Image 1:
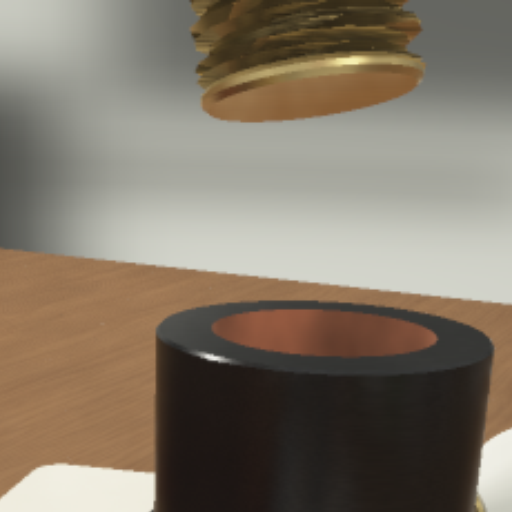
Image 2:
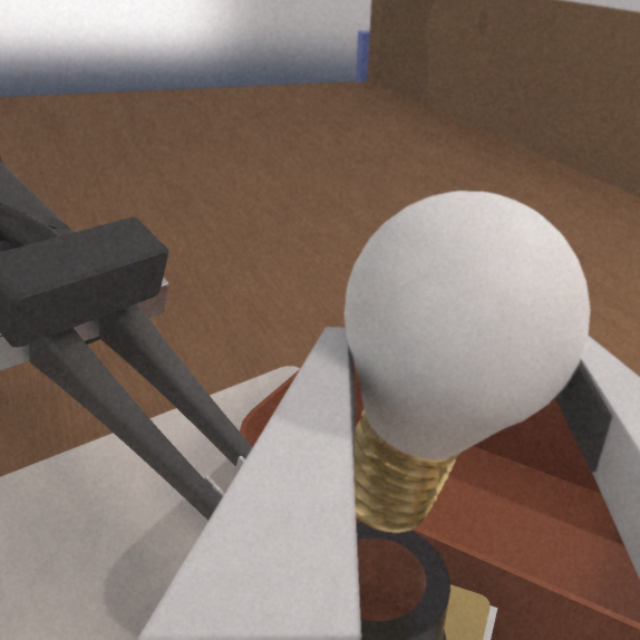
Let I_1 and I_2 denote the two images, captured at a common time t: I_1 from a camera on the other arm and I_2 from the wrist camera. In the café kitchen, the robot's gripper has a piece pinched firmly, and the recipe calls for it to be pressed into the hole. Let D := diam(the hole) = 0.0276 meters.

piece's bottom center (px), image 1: [312, 99]
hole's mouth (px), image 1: [323, 331]
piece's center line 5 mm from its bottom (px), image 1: [307, 52]
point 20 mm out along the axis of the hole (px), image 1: [334, 159]
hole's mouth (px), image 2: [375, 576]
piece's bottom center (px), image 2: [381, 495]
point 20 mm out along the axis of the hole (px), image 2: [380, 525]
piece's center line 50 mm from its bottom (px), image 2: [451, 340]
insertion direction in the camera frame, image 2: [-0.05, 0.86, 0.51]
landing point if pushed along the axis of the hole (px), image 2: [376, 565]
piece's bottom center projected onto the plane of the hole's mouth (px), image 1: [298, 334]
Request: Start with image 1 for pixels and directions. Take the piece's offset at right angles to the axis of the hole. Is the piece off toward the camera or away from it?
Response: toward
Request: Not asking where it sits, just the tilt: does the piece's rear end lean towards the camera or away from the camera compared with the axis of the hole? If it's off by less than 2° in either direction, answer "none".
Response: away
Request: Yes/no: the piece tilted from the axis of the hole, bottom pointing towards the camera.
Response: yes
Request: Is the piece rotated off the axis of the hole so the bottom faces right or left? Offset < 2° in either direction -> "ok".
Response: right
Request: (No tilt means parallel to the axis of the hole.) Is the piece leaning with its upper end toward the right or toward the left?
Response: Its upper end is leaning toward the left.
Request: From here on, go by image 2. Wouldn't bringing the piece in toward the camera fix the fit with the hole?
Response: Yes
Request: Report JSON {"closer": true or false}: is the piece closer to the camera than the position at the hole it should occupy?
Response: {"closer": false}
